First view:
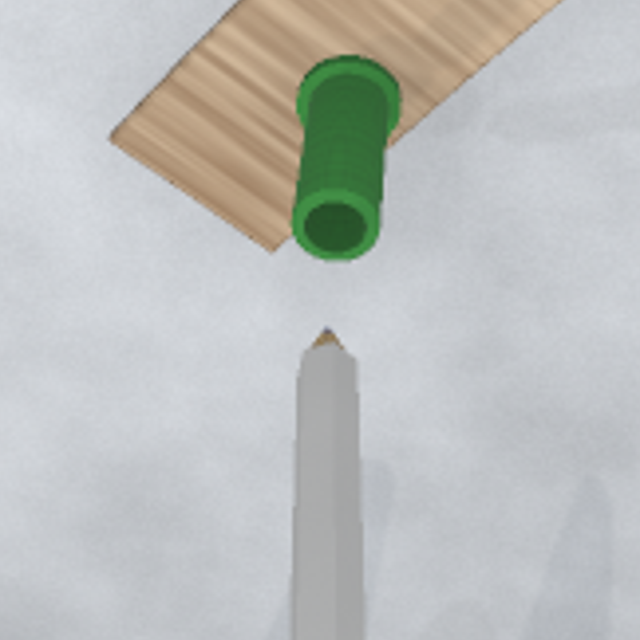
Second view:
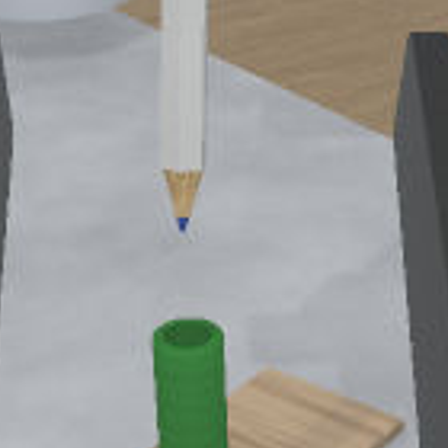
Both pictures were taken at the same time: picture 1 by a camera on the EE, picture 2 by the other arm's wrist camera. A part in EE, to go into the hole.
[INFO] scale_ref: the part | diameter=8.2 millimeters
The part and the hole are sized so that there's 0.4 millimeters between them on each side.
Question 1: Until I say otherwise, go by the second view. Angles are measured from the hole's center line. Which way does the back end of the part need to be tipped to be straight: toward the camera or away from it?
The back end needs to be tipped toward the camera.

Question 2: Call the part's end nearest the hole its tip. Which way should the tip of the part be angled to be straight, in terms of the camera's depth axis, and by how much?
Away from the camera, 9°

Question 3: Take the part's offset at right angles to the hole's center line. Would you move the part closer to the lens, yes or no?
No

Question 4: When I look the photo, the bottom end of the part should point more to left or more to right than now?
right

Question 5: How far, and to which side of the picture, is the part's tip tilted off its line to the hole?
4° to the left
